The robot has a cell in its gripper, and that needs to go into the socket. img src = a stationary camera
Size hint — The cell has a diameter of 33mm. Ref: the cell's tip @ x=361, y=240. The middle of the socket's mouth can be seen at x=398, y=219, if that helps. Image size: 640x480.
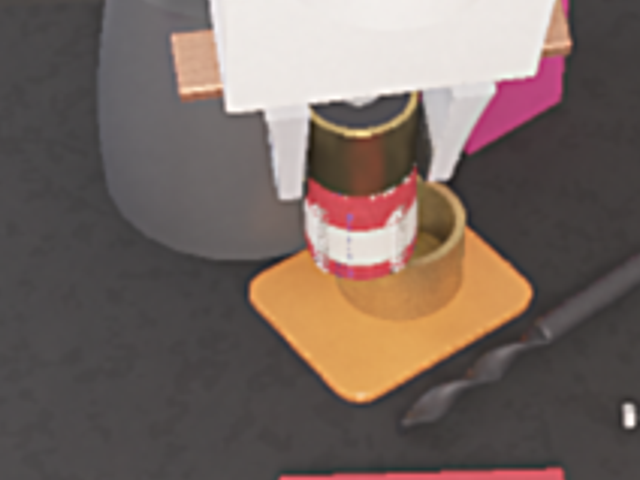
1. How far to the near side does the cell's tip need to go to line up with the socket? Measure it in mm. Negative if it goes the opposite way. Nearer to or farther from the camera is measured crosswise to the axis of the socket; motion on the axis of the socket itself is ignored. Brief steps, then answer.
Tip at x=361, y=240, socket at x=398, y=219
Gap along the axis ≈ 1.6 mm
Pushed straight in, it lands at x=361, y=244
Its miss has a component of 23.7 px to the near side
Scale that way ≈ 2.34 px/mm
Offset = 23.7 / 2.34 = 10.1 mm
Answer: -10.1
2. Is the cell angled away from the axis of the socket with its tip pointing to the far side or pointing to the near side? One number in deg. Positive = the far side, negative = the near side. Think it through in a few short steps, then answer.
If it were straight, the cell would be seen about 44° from end-on
It's seen about 43° from end-on
Its upper end leans 44 - 43 = 1° to the near side, so its tip points to the far side
Answer: 1
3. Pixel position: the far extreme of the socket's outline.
x=397, y=179
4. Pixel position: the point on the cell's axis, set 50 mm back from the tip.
x=359, y=120
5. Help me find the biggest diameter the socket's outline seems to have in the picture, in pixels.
115 px
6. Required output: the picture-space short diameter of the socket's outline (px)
82 px
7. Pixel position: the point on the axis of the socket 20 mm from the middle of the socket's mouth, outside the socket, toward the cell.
x=397, y=172
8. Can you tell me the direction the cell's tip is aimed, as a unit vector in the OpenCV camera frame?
[0.00, 0.62, 0.78]
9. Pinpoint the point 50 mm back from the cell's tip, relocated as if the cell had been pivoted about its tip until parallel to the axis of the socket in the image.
x=357, y=117
